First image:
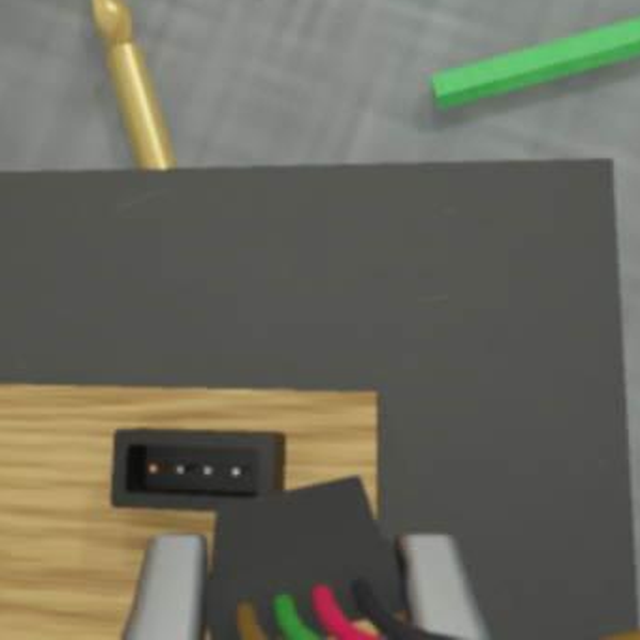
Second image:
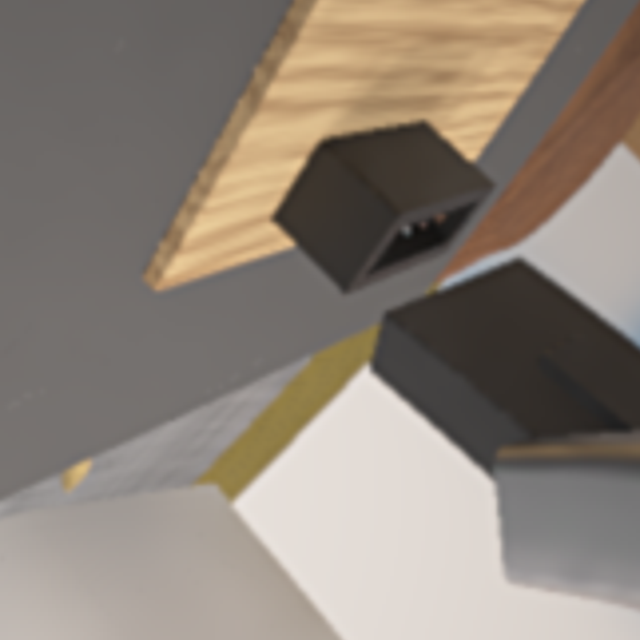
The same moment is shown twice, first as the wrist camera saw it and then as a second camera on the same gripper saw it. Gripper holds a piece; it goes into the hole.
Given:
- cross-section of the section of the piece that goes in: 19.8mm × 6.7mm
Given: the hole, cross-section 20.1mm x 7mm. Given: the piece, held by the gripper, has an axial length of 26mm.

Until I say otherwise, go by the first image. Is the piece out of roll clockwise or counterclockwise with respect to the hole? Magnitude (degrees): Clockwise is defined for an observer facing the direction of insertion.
12° counterclockwise
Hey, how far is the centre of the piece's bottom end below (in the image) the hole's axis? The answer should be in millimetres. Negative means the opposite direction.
+5
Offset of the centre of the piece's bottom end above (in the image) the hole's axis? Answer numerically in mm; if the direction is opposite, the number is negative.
-5
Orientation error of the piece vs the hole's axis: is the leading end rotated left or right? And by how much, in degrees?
11° left
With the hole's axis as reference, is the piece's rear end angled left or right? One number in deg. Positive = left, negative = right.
-11
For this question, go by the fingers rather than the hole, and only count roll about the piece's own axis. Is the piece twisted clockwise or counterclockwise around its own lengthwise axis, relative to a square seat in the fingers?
Counterclockwise
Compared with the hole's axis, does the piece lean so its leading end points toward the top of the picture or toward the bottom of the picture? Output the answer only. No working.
Up
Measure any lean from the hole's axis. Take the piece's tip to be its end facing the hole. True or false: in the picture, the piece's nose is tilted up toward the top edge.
True
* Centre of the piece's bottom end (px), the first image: (293, 513)
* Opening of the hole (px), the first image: (191, 470)
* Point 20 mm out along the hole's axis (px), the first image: (152, 480)
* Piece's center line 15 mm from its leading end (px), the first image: (298, 559)
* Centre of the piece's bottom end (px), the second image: (447, 309)
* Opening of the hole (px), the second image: (426, 236)
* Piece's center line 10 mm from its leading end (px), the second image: (529, 375)
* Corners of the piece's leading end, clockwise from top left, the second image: (381, 310), (520, 252), (502, 309), (365, 372)
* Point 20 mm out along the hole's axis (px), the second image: (557, 372)
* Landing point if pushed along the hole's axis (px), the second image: (371, 232)
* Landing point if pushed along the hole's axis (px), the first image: (303, 506)
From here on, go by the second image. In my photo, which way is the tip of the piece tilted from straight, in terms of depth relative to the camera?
Away from the camera
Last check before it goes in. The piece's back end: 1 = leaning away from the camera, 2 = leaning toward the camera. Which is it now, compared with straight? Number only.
2
